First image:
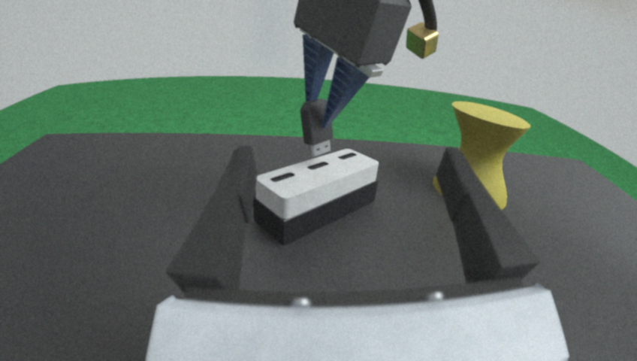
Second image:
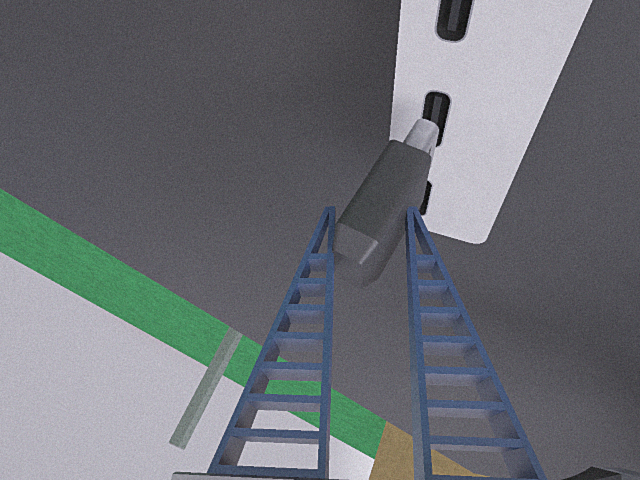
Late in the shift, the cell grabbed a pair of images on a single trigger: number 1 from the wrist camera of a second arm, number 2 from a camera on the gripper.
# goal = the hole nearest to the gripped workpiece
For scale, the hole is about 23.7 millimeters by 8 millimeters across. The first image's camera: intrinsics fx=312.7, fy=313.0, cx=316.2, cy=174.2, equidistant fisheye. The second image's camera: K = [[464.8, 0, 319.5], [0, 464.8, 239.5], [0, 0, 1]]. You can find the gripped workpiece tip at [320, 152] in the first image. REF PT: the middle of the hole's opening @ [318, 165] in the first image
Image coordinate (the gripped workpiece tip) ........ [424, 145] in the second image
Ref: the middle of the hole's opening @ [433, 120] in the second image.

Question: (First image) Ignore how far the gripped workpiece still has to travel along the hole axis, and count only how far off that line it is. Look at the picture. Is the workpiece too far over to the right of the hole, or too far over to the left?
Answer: right
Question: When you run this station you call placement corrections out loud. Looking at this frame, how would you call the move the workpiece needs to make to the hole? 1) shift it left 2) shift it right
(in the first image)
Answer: 1
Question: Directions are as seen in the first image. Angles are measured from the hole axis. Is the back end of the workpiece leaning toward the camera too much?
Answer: No
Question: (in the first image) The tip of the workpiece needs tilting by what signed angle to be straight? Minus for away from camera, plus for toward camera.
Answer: -3.1°
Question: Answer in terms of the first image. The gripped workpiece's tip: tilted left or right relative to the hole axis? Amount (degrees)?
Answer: Right, 10.3 degrees
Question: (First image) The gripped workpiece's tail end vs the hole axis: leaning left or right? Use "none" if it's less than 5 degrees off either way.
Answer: Left
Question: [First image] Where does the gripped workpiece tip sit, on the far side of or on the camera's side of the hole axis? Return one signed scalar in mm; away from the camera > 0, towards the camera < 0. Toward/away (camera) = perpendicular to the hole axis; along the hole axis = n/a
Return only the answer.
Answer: +0.8
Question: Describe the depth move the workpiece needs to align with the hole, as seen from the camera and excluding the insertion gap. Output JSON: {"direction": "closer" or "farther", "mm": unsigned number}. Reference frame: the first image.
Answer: {"direction": "closer", "mm": 0.8}
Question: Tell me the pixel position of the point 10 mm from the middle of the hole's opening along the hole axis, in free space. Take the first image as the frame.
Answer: [318, 155]
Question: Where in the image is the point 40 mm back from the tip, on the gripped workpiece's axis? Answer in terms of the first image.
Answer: [315, 110]
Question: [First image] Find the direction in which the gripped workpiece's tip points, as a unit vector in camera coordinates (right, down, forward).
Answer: [0.10, 0.91, 0.39]
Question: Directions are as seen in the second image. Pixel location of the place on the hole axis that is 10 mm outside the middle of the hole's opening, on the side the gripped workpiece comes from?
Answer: [425, 141]
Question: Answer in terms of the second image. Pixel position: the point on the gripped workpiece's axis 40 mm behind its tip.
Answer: [363, 244]
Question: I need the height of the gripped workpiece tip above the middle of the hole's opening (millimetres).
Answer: 12.7 mm
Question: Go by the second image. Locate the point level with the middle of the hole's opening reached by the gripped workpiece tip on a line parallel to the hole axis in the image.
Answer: [434, 118]
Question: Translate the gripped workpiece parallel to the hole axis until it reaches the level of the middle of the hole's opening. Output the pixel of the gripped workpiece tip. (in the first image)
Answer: [319, 165]
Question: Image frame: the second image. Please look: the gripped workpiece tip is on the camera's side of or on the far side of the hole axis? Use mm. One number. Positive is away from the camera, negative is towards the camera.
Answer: -1.2
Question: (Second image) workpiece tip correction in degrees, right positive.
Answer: -8.6
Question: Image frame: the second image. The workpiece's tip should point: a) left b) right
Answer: a
